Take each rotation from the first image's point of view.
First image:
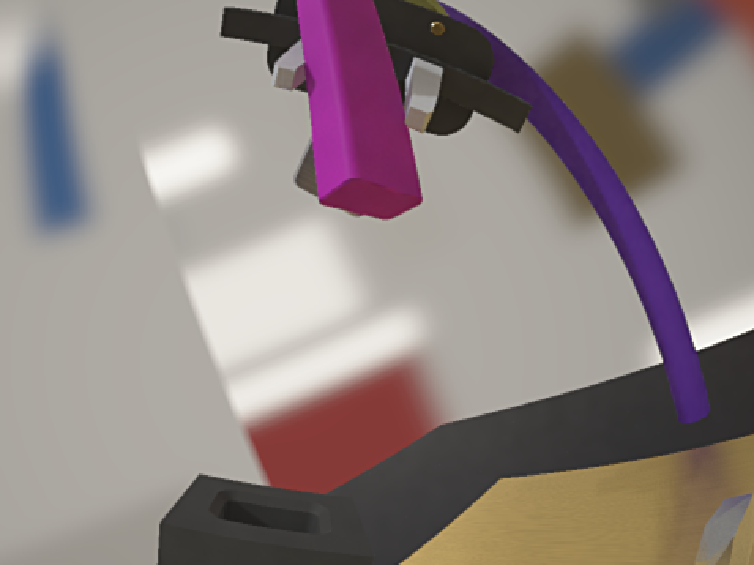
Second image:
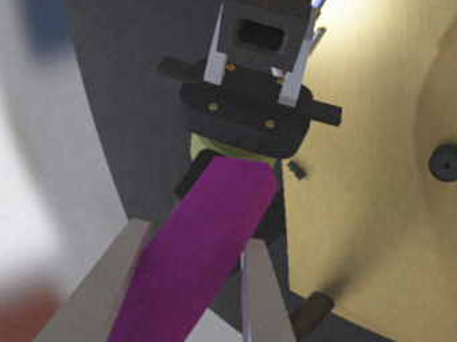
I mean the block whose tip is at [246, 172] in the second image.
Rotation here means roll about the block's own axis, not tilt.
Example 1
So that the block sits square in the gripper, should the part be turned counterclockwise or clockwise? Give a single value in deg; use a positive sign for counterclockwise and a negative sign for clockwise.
28
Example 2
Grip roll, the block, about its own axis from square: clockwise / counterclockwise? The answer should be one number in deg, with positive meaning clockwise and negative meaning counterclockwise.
28
